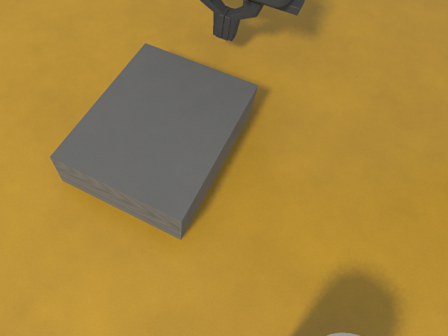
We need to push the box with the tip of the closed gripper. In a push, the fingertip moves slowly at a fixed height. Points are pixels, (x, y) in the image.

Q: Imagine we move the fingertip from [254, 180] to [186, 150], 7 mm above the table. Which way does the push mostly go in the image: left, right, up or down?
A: left

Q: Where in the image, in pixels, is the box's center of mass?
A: [161, 132]

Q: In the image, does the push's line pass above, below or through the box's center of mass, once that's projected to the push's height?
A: Through it

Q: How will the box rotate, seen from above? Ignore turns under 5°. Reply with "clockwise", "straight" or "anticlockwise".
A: straight
